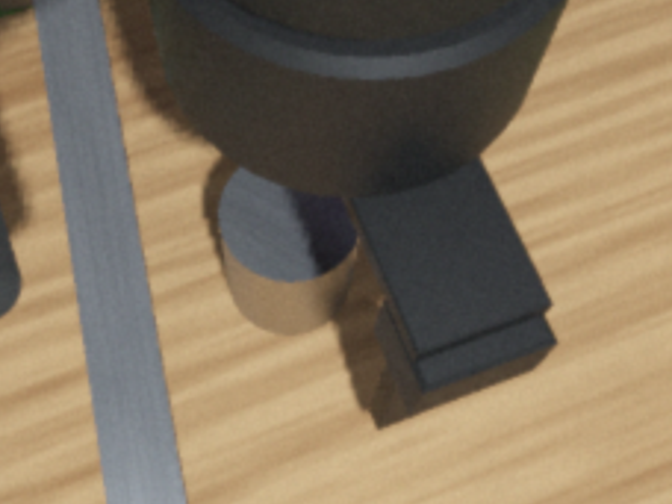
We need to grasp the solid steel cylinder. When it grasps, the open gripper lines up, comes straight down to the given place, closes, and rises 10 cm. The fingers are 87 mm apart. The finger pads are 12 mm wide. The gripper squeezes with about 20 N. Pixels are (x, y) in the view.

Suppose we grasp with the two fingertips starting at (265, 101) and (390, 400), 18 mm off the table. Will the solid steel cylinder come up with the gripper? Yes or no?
Yes
